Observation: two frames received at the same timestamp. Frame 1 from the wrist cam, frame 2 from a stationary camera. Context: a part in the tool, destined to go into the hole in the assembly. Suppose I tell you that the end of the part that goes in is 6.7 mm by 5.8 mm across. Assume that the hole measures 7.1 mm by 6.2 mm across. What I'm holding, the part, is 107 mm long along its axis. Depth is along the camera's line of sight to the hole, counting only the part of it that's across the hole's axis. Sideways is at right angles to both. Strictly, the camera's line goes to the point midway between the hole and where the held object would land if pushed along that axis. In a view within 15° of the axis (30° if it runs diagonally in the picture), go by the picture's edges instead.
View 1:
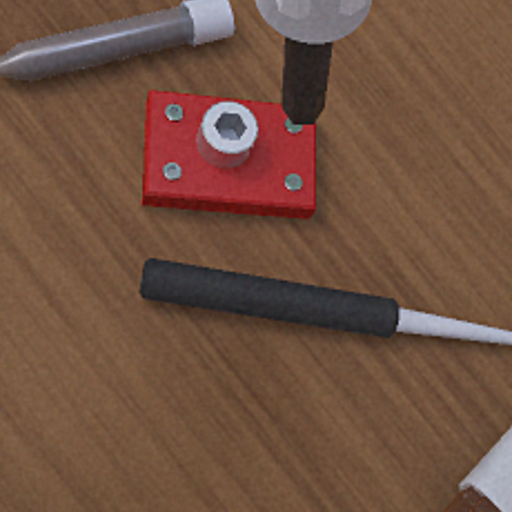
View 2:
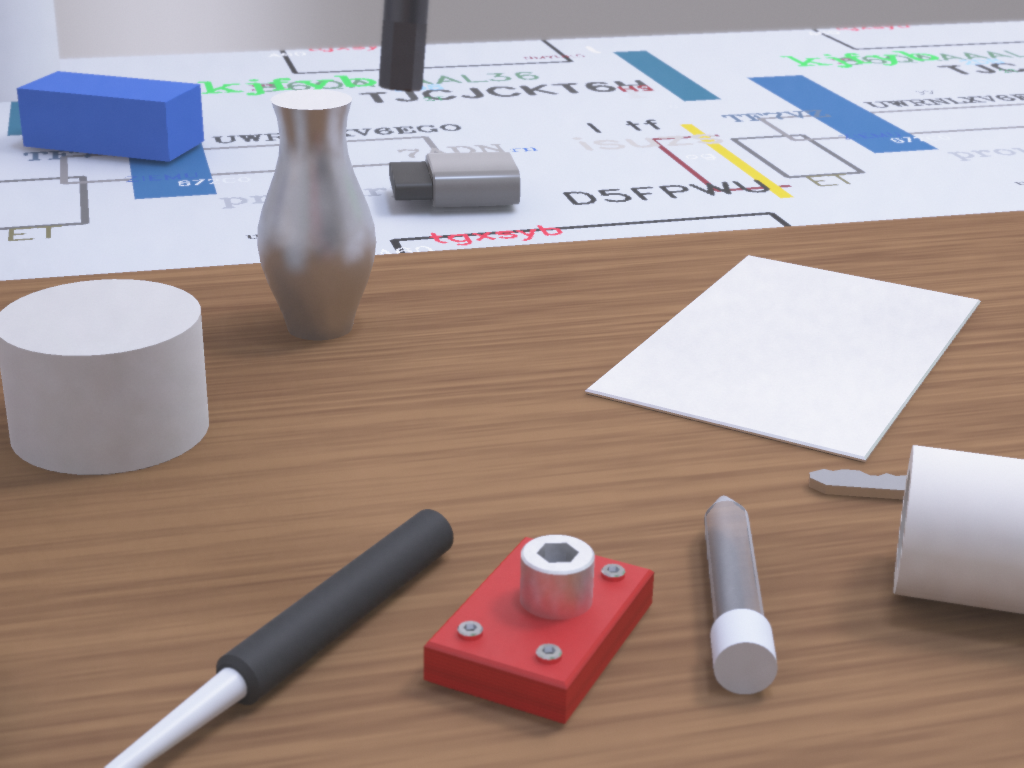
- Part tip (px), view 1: (302, 108)
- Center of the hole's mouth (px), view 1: (230, 126)
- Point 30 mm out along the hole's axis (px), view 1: (256, 63)
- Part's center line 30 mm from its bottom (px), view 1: (311, 12)
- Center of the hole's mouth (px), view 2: (557, 552)
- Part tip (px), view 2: (400, 89)
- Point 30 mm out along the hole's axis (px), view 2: (564, 386)
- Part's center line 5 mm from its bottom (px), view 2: (402, 55)
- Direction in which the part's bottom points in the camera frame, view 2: [-0.09, 0.96, 0.27]
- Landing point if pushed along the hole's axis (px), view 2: (405, 511)
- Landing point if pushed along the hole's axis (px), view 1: (226, 253)

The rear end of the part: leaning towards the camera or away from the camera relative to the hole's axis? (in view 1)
Towards

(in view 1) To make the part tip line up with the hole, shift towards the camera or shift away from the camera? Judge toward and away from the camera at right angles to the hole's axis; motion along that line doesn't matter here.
Away

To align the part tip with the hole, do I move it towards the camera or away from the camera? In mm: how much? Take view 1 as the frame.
Away, 27 mm

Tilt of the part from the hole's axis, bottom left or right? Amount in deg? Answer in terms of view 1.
Right, 9°

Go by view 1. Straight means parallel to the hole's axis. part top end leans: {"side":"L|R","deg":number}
{"side":"L","deg":9}

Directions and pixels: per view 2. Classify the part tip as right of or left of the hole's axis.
Left

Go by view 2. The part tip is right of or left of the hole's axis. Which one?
Left

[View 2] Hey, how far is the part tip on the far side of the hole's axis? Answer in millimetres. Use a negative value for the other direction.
+13

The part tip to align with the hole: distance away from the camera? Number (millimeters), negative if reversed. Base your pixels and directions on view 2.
-13
